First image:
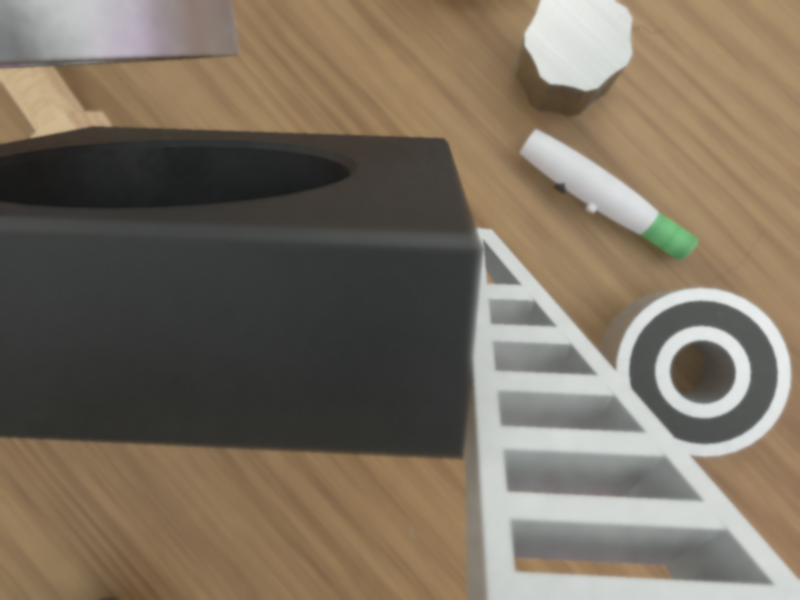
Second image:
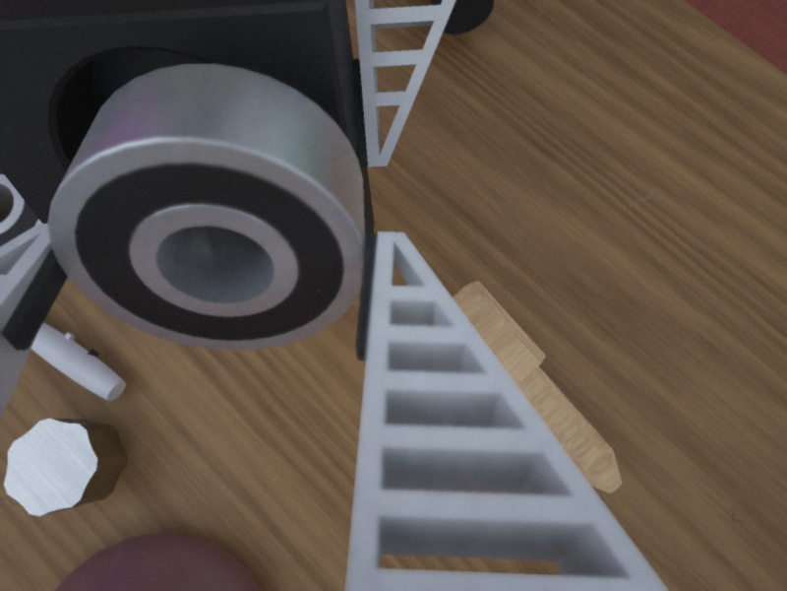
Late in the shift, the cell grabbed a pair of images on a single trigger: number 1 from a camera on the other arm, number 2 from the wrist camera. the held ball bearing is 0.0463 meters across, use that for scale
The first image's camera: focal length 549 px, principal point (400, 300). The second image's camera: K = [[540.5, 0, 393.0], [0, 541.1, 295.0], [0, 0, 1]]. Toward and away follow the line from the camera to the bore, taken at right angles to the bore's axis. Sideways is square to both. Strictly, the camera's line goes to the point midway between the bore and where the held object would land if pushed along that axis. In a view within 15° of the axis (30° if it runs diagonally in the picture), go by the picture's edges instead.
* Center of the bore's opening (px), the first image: (176, 163)
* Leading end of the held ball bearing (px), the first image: (41, 64)
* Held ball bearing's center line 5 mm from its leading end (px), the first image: (28, 17)
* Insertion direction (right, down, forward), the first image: [-0.03, 0.92, 0.40]
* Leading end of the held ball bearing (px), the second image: (232, 190)
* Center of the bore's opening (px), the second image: (184, 167)
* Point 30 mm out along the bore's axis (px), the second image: (136, 284)
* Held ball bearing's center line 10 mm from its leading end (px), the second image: (224, 229)
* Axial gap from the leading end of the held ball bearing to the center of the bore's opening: 12 mm
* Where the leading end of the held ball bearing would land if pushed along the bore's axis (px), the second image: (245, 149)
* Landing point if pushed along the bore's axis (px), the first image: (63, 164)

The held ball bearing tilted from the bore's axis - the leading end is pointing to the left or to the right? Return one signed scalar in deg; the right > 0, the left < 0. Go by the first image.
4

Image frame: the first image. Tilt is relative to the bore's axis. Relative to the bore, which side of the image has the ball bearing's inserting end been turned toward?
Right

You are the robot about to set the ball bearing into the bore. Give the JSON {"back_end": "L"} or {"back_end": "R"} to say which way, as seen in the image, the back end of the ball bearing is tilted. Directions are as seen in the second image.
{"back_end": "R"}

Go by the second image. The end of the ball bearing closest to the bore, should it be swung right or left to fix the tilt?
It should be swung right.
